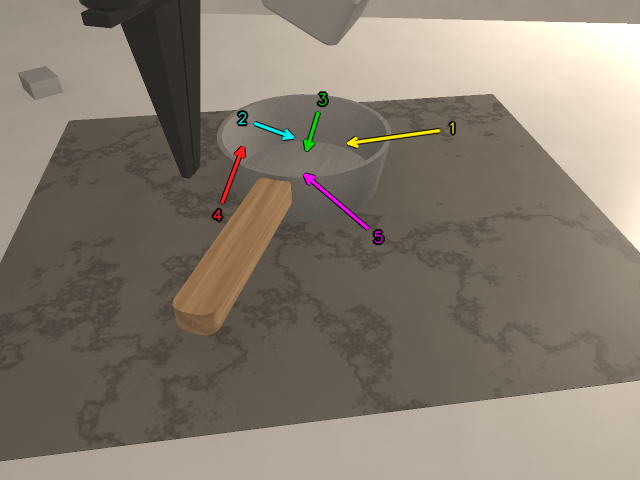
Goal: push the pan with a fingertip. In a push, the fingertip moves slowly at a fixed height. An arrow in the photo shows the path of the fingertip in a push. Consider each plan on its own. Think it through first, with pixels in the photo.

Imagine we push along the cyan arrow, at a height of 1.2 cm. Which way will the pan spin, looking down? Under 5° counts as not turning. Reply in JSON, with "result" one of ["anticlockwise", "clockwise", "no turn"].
Center of mass: [300, 169]
Path: [255, 123] to [292, 137]
Looking along the push, its line passes 3.7 cm left of the center of mass.
Pushing on the left turns it clockwise.
Answer: {"result": "clockwise"}

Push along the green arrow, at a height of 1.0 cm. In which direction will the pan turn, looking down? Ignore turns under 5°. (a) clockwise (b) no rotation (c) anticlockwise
Center of mass: [300, 169]
Path: [318, 113] to [306, 149]
Looking along the push, its line passes 0.1 cm right of the center of mass.
That leaves almost no lever to turn it.
Answer: b

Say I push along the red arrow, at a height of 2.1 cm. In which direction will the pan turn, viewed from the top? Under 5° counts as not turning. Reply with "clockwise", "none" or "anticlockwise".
Center of mass: [300, 169]
Path: [222, 202] to [242, 147]
Looking along the push, its line passes 4.5 cm left of the center of mass.
Pushing on the left turns it clockwise.
Answer: clockwise
